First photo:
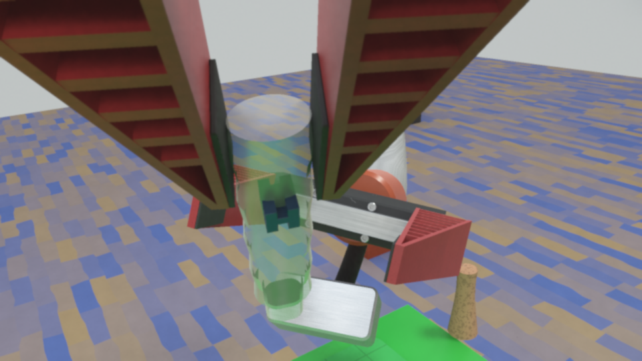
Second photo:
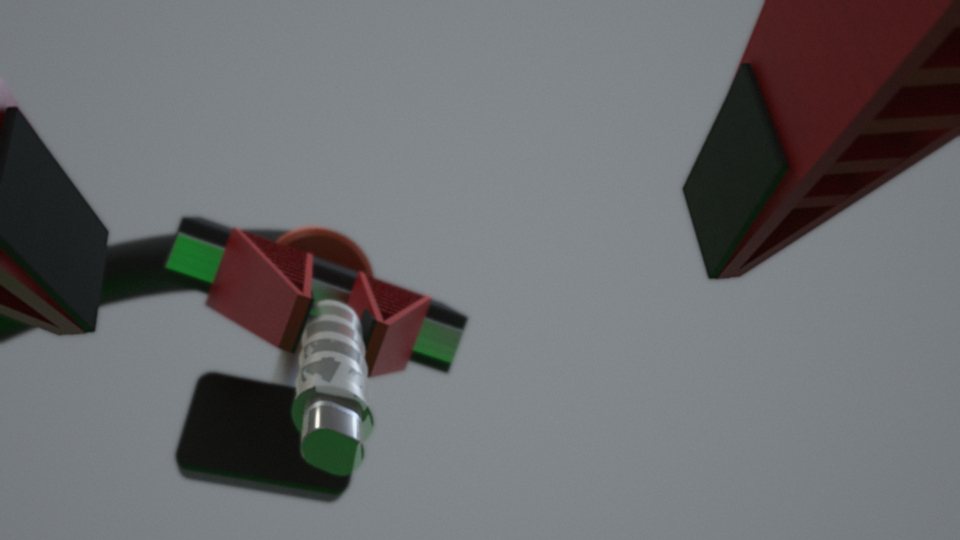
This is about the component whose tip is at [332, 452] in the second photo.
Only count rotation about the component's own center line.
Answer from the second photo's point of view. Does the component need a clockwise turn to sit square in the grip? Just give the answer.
No
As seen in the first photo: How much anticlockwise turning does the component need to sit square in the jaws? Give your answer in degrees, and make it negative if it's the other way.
-7
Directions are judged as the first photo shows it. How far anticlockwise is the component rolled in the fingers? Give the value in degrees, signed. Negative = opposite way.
7
